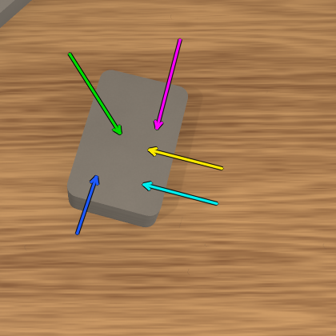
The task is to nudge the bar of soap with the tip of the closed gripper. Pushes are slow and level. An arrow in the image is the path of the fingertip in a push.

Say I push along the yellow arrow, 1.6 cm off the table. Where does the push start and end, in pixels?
From (222, 168) to (149, 149)

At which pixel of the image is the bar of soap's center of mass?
(127, 147)

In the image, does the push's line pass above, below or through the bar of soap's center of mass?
Through it

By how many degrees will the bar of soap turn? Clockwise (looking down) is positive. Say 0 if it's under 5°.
0
